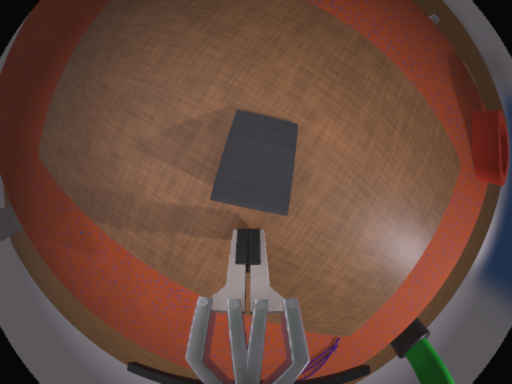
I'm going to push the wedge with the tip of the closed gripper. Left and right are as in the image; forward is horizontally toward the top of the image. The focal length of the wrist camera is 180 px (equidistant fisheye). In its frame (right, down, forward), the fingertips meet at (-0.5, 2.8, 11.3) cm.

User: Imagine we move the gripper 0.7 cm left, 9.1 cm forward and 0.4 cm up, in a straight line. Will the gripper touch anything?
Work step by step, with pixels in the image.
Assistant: Path of the gripper's tip: (248, 235) to (235, 87)
Height above the table: 0.5 cm to 0.9 cm
After 1.8 cm, a finger hits the wedge at (256, 200).
Answer: Yes.

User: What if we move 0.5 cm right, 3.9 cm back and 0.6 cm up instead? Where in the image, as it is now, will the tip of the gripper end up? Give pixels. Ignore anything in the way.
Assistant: (256, 286)
